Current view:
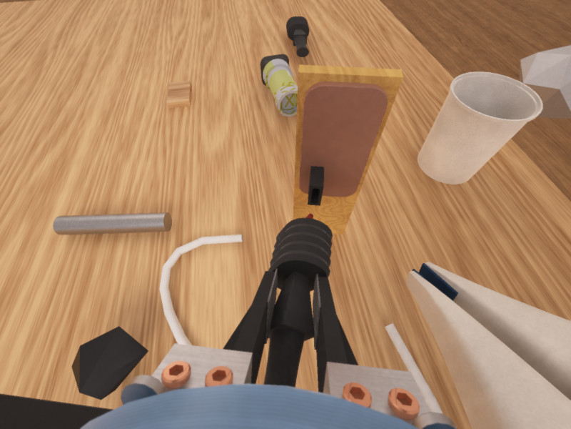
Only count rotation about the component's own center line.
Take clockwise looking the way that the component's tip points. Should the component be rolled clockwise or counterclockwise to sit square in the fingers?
counterclockwise
